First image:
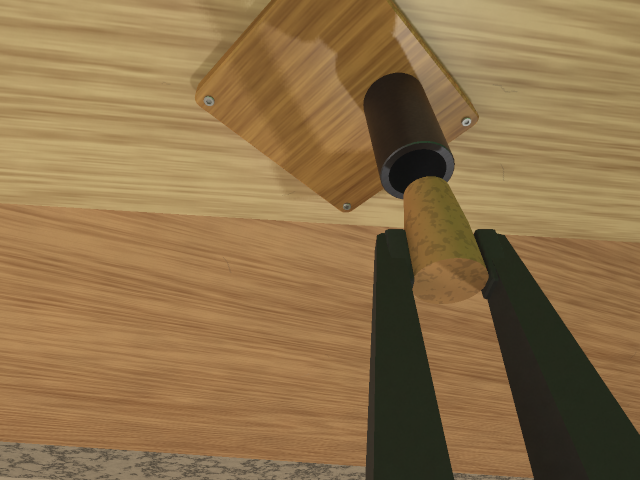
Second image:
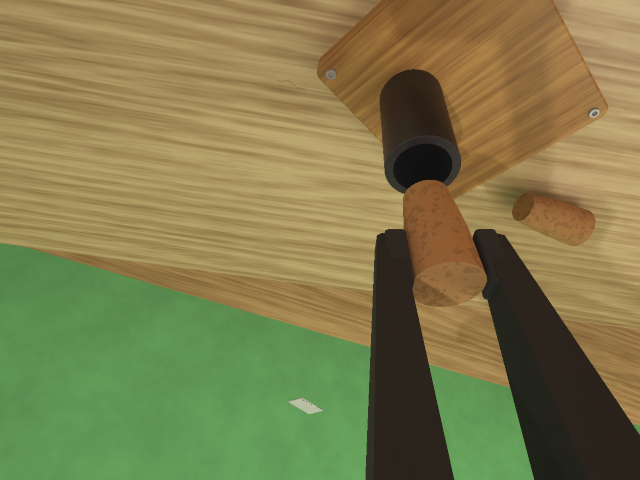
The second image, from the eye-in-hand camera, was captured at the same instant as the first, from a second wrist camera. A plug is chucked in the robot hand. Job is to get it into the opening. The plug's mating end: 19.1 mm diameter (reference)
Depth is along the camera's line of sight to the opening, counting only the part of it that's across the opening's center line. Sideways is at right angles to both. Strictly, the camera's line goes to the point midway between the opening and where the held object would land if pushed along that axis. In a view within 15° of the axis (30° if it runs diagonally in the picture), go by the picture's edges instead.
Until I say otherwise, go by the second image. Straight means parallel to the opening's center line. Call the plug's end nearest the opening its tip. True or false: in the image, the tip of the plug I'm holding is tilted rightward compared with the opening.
False
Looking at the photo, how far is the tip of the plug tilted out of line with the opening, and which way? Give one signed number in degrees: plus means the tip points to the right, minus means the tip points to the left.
-3°
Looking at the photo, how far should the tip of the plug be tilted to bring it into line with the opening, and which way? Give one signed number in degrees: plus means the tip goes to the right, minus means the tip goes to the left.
3°
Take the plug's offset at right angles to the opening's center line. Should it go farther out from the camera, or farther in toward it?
Farther in toward the camera, 1.8 mm.
